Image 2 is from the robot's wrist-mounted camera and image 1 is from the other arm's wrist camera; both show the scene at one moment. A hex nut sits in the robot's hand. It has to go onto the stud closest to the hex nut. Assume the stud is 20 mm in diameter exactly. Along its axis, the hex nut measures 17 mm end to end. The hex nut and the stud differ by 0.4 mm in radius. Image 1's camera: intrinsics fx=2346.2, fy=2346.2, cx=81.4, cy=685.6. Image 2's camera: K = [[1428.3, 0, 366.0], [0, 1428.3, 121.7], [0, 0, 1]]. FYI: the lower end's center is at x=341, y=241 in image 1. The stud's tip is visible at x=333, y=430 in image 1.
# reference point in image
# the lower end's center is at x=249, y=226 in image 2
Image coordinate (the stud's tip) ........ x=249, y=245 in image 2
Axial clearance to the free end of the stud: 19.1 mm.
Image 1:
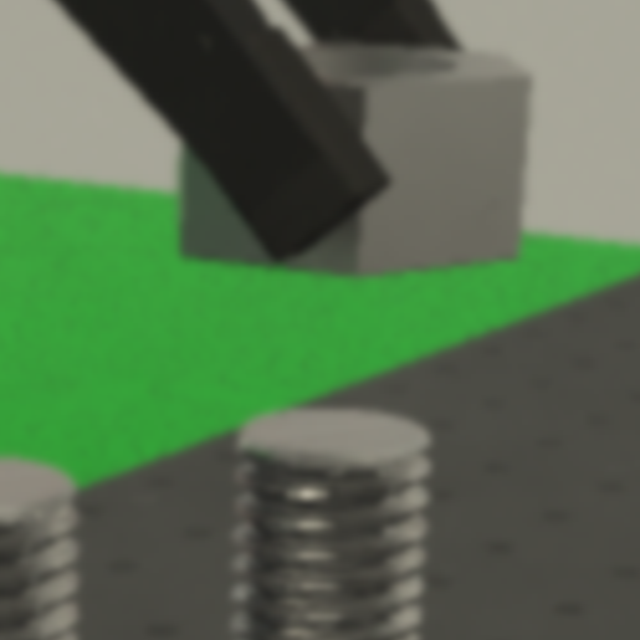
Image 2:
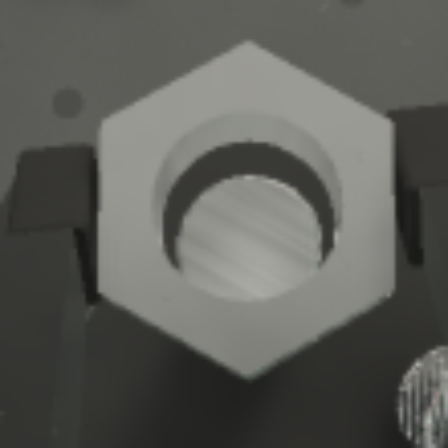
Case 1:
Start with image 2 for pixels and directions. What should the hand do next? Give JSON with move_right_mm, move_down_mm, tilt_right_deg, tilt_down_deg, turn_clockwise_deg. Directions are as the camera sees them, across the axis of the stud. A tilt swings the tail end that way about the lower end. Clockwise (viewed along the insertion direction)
{"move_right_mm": -0.2, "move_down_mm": 0.1, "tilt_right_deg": 0, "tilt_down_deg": 0, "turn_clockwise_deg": 0}
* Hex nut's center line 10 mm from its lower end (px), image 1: x=345, y=137
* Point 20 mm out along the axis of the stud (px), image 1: x=342, y=232
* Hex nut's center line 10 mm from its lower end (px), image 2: x=248, y=214
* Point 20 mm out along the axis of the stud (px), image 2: x=246, y=225
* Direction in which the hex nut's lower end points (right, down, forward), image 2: [-0.07, 0.21, 0.98]
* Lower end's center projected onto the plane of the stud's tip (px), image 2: x=251, y=245
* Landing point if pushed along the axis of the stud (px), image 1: x=333, y=431
